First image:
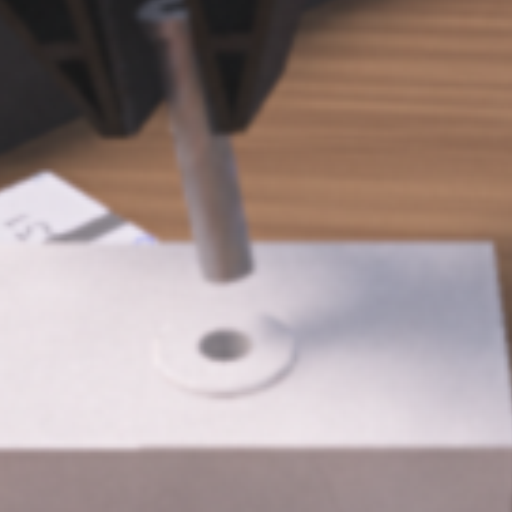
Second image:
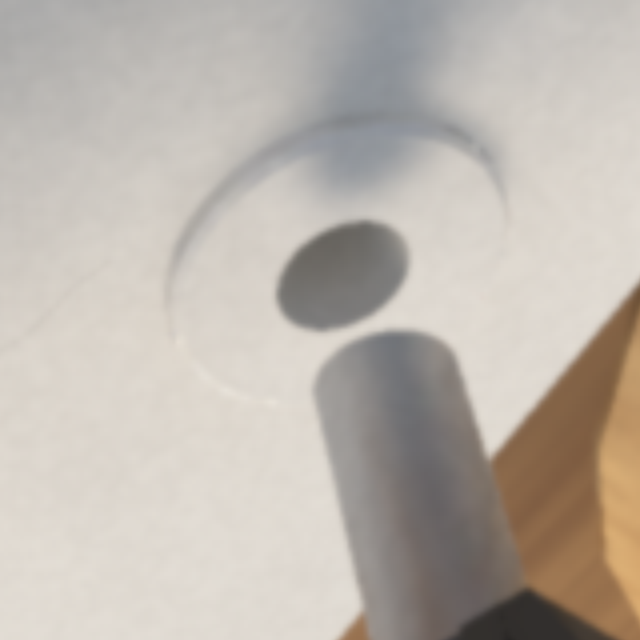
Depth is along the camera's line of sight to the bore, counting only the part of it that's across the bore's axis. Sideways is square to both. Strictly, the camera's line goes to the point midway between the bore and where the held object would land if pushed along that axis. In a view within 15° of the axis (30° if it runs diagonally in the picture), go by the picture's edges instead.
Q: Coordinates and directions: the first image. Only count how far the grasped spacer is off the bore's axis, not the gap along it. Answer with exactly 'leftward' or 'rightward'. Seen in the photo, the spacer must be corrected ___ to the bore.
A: leftward
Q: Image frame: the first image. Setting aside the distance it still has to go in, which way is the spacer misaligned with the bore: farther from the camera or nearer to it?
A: Farther
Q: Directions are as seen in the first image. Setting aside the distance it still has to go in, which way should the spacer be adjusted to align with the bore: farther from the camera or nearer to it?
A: Nearer
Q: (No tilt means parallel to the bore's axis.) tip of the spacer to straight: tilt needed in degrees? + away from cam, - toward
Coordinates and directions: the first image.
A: +8°
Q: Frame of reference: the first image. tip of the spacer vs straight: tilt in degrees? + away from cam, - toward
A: -8°
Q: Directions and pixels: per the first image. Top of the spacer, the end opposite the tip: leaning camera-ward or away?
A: Away
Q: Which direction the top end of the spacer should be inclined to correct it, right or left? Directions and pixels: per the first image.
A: It should be inclined to the right.
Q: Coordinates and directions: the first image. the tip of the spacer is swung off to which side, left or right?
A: right
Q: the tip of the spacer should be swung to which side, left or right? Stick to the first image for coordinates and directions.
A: left
